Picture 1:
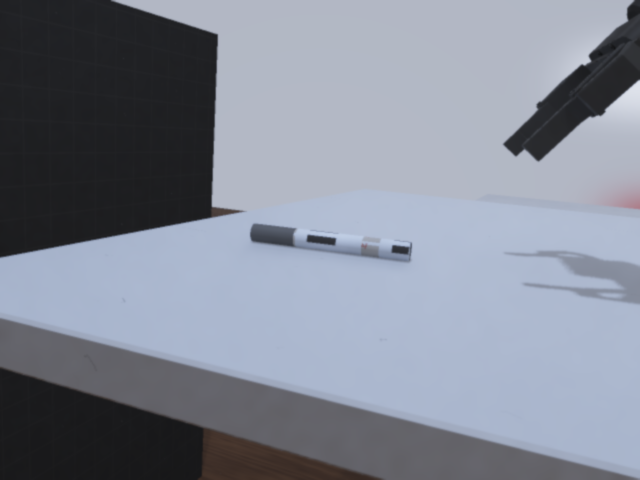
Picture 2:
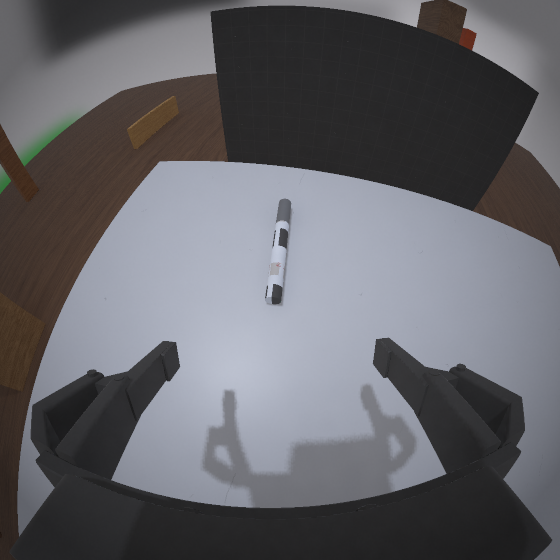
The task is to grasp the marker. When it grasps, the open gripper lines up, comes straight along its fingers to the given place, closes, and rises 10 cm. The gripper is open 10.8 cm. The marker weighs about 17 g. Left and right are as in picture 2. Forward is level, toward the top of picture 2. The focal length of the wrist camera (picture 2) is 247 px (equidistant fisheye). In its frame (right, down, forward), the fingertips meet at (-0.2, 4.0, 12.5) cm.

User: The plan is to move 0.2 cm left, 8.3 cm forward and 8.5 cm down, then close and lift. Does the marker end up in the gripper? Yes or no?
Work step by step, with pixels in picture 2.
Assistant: Open fingertips: (220, 293) and (329, 291)
Their height above the table: 1.0 cm
Way in: clear.
The fingers overlap it by 0.9 cm from their tips.
Width at the pads: 1.5 cm
Once gripped, the pads press on it head-on.
Weight: about 17 g
Center of mass: (279, 244)
The pads can hold that.
Answer: Yes

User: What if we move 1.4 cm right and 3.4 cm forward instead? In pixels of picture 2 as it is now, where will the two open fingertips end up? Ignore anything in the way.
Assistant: (209, 299) and (386, 296)

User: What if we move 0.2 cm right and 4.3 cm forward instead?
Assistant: (193, 286) and (367, 284)

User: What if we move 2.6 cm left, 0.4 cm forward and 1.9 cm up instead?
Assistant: (124, 333) and (336, 337)

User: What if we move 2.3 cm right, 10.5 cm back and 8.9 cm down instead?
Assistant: (238, 495) and (367, 486)

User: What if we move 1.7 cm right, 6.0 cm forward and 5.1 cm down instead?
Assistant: (232, 298) and (361, 296)

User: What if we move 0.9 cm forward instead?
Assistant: (180, 339) and (372, 336)

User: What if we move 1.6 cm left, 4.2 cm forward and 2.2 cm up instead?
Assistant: (151, 269) and (347, 266)

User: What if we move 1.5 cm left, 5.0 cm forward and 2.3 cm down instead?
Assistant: (182, 293) and (332, 291)
